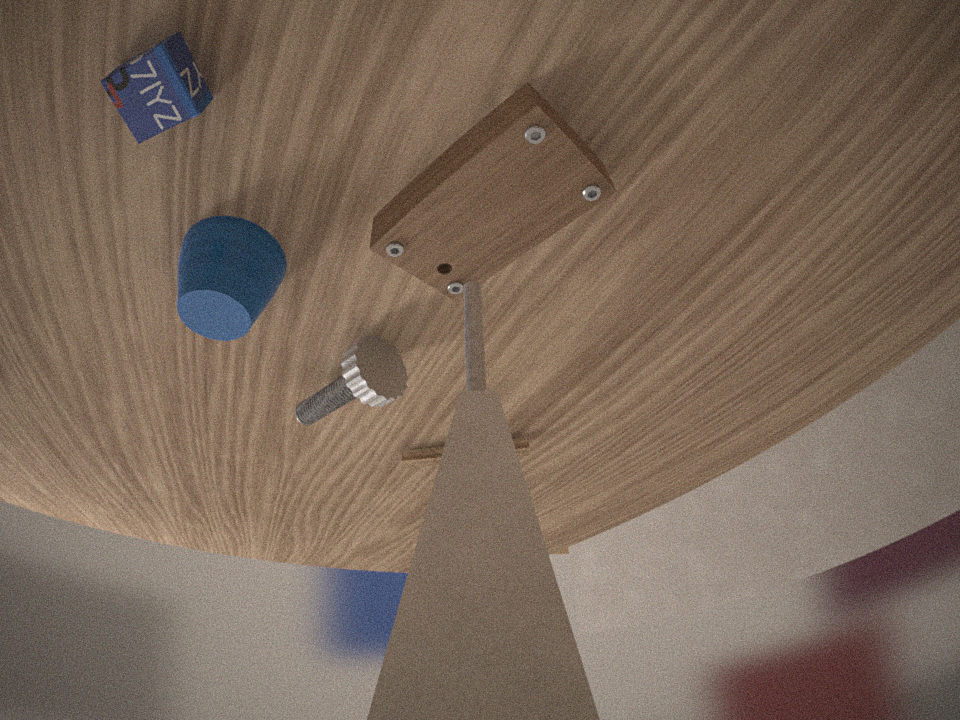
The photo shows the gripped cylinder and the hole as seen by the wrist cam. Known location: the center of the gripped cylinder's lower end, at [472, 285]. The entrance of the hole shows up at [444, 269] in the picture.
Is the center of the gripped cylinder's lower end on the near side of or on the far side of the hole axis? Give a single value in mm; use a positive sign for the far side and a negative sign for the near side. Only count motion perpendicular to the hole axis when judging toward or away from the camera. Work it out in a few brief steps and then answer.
Leading end at [472, 285], hole at [444, 269]
Gap along the axis ≈ 28.0 mm
Pushed straight in, it lands at [466, 213]
Its miss has a component of 53.9 px to the near side
Scale that way ≈ 2.5 px/mm
Offset = 53.9 / 2.5 = 21.6 mm
=> -21.6

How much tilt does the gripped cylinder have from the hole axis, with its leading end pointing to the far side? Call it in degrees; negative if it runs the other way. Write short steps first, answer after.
If it were straight, the gripped cylinder would be seen about 47° from end-on
It's seen about 52° from end-on
Its rear end leans 52 - 47 = 5° to the far side, so its leading end points to the near side
=> -5

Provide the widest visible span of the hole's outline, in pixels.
15 px

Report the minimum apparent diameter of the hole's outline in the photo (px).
10 px

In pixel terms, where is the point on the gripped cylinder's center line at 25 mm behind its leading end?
[475, 378]

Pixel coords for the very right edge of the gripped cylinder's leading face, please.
[481, 285]

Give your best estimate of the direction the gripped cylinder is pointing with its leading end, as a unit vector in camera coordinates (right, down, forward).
[-0.04, -0.87, 0.49]

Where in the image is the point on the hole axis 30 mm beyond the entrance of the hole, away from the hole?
[447, 346]

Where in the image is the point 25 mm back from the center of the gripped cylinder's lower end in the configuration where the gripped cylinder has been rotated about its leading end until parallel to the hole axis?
[480, 372]

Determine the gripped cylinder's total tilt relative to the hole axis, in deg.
5°
